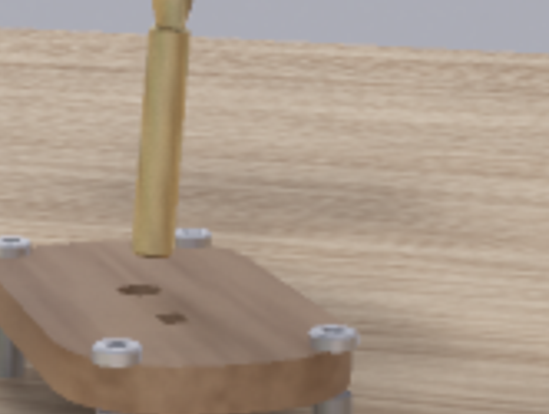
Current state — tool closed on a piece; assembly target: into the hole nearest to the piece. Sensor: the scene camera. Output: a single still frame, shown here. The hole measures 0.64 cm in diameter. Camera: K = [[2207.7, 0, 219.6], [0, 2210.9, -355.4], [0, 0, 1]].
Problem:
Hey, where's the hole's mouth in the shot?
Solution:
(139, 290)
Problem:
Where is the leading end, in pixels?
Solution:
(152, 255)
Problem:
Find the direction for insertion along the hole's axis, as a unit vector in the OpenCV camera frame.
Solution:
[-0.02, 1.00, -0.06]
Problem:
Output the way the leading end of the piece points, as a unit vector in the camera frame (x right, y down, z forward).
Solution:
[-0.08, 0.99, -0.11]
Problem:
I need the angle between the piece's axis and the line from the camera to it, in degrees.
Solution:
80.7
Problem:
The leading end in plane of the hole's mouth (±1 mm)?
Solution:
no
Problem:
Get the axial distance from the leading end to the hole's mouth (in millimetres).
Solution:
4.7
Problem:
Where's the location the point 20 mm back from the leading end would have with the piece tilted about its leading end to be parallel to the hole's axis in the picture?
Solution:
(154, 113)
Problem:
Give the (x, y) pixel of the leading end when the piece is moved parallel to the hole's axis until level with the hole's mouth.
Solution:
(151, 288)
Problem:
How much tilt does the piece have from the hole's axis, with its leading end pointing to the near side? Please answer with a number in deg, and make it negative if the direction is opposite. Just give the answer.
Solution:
+2.9
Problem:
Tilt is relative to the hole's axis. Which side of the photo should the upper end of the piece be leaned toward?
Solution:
The left.
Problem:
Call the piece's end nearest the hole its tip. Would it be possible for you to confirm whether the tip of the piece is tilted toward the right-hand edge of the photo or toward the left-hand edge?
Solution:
It is tilted toward the left-hand edge.
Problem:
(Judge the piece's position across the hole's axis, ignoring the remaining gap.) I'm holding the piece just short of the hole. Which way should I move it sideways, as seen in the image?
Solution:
Left.
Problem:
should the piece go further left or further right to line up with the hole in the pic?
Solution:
further left
